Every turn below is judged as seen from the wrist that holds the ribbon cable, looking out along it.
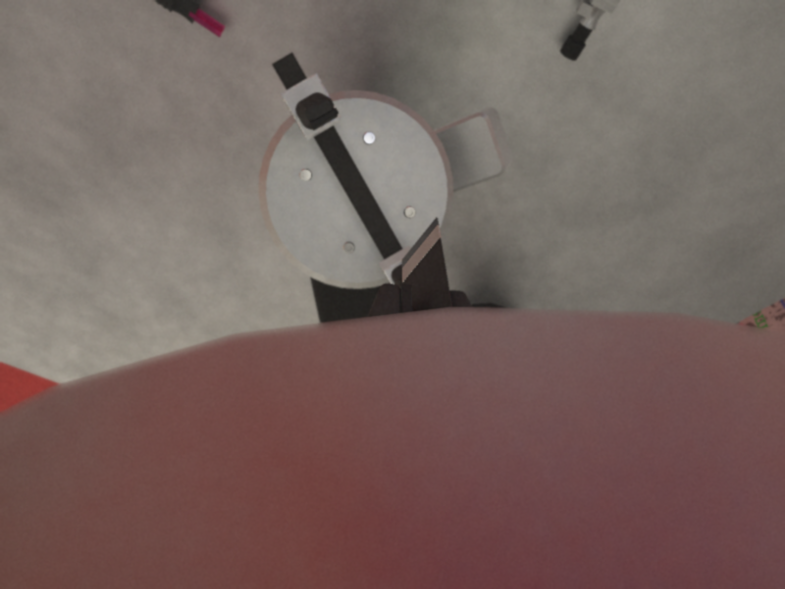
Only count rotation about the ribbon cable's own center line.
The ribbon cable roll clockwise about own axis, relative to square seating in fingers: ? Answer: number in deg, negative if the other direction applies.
29.0
